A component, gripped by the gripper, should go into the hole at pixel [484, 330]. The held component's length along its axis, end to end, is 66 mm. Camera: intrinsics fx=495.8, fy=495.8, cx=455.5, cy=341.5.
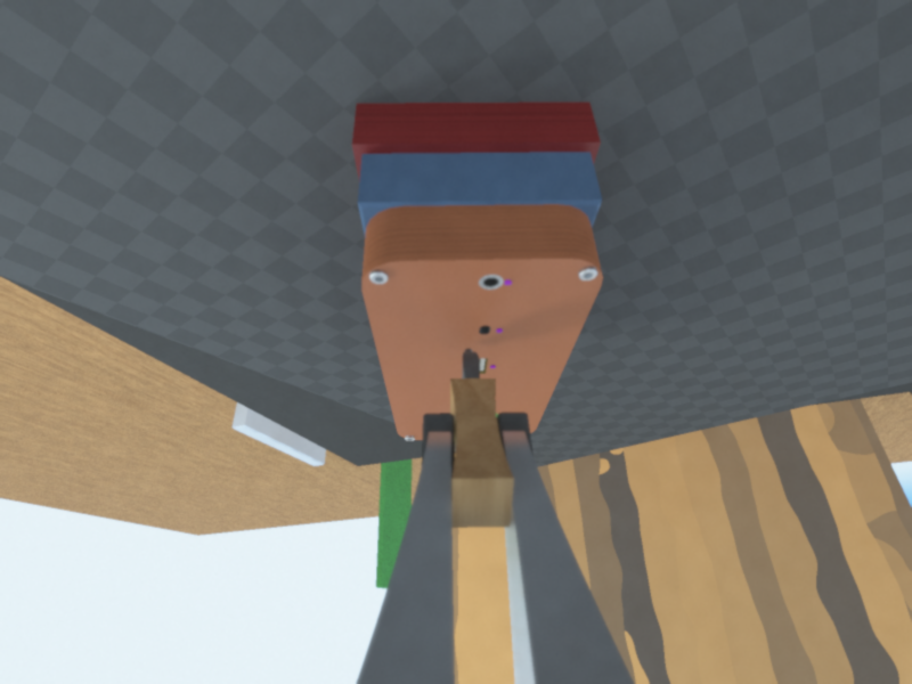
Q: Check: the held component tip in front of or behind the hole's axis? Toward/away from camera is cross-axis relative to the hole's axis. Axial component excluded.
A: Behind

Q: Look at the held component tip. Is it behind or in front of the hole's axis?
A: Behind

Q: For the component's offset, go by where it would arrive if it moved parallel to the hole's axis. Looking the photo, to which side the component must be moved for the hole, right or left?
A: Right

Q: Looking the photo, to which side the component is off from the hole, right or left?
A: Left

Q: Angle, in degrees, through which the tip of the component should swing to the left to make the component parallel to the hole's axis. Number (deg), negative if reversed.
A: -1.7

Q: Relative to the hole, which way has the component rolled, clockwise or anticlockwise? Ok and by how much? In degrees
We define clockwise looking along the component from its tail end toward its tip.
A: Unclear from this view: somewhere between 6.0° clockwise and 28.0° anticlockwise. I'd look again from closer, or from another side.

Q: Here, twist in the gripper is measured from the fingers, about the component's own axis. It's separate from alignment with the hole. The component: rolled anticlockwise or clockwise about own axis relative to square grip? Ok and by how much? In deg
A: Unclear from this view: probably between 23.0° clockwise and 11.0° anticlockwise. A closer look or another angle would help.

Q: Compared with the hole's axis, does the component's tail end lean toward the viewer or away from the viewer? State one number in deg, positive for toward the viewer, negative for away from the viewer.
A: 33.3

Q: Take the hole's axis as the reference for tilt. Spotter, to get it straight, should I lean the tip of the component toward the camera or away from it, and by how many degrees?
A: Toward the camera, 33.3°

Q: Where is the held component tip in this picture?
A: (468, 354)

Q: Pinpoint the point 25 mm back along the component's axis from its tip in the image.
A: (472, 396)

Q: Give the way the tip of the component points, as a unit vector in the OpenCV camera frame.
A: [-0.02, -0.45, 0.89]

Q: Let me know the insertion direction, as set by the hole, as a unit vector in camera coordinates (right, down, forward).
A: [-0.03, -0.87, 0.50]

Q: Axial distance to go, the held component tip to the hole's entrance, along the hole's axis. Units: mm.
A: 3.2 mm

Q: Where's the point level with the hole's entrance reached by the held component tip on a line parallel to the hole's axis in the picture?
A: (468, 345)
